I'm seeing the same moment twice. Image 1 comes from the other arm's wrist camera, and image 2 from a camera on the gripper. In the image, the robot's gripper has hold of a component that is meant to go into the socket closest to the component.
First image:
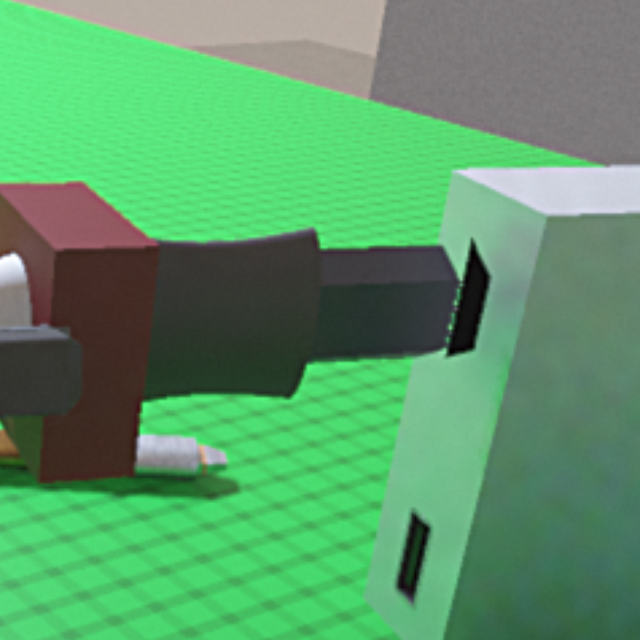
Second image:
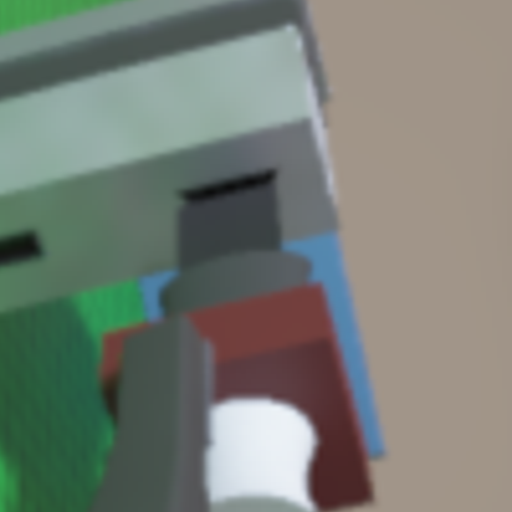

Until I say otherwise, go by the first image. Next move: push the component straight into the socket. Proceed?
Yes. It's lined up and straight, so slide it straight in.
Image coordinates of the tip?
(443, 308)
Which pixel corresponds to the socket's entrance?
(470, 306)
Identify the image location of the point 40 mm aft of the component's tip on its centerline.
(147, 323)
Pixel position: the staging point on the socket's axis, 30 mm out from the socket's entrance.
(253, 317)
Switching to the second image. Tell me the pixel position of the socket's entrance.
(231, 195)
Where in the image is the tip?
(231, 208)
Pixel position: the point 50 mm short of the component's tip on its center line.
(240, 415)
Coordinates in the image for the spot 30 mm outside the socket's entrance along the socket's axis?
(235, 305)
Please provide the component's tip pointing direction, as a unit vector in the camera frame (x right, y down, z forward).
[-0.04, -0.58, 0.81]
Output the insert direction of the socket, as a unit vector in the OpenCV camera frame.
[-0.03, -0.58, 0.81]
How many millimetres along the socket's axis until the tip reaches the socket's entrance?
3.9 mm
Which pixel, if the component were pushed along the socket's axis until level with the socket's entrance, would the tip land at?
(230, 196)
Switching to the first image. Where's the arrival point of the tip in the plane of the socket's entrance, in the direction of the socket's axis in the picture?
(470, 307)
